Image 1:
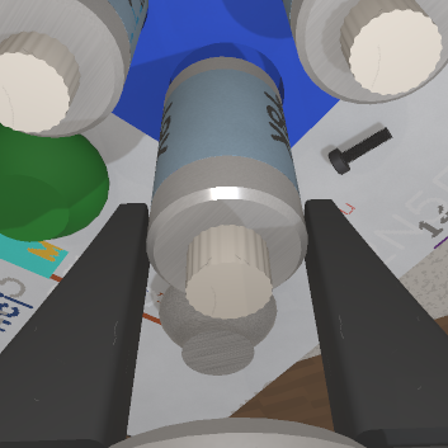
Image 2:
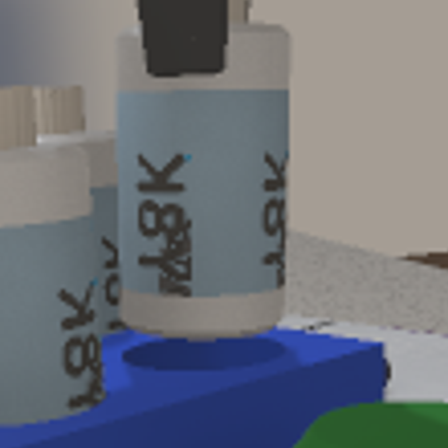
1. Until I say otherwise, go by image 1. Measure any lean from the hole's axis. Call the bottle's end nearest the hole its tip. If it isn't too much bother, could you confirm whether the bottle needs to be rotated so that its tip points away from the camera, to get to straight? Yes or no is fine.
Yes
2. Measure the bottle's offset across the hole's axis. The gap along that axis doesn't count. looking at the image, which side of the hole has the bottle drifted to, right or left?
left
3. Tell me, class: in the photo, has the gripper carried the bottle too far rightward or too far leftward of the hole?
It has carried it too far leftward.
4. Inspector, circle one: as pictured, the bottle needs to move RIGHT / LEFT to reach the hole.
Right
